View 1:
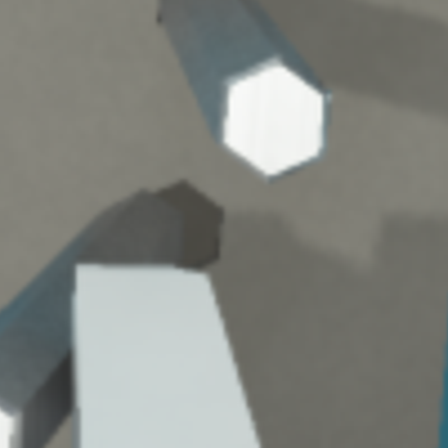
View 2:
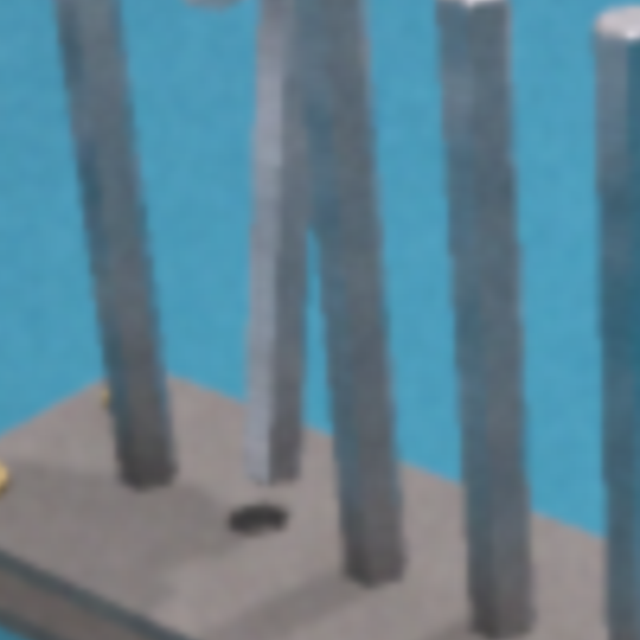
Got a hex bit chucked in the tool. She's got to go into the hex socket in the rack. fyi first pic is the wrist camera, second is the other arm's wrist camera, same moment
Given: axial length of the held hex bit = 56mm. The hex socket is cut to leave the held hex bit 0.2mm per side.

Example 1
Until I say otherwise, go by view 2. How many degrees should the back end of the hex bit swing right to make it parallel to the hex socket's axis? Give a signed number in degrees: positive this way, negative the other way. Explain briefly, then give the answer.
Tip at (272, 474)
30 mm back along its center line: (285, 116)
If it were straight, that would be at (237, 133)
The difference has a component of 50.0 px right
At about 13.14 px/mm, that's 50.0 / 13.14 = 3.8 mm
Its back end leans asin(3.8 / 30) = 7° that way, so its tip points left
=> -7

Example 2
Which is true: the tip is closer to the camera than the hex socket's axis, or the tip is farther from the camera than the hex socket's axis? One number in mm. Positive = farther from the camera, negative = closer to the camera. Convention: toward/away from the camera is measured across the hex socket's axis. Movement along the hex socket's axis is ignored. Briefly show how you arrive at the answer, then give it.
Tip at (272, 474), hex socket at (257, 520)
Gap along the axis ≈ 3.3 mm
Pushed straight in, it lands at (275, 508)
Its miss has a component of 9.3 px farther from the camera
Scale that way ≈ 6.28 px/mm
Offset = 9.3 / 6.28 = 1.5 mm
=> +1.5

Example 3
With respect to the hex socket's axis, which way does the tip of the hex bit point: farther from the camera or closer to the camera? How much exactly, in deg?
6 degrees closer

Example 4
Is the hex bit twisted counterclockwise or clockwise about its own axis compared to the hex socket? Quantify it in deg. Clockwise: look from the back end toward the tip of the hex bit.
5 degrees counterclockwise
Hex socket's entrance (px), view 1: (179, 229)
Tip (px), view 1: (143, 235)
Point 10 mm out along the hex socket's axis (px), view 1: (188, 261)
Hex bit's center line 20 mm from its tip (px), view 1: (93, 292)
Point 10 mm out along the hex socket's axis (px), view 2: (246, 413)
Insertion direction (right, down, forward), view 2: [0.10, 0.84, 0.53]
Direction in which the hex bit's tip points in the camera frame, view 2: [-0.02, 0.90, 0.44]
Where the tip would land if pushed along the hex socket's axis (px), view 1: (141, 225)

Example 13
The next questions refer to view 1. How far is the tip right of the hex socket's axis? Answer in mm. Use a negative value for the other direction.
-2.1

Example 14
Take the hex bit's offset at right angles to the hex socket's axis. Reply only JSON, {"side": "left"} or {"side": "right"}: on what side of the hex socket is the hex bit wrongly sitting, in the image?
{"side": "left"}
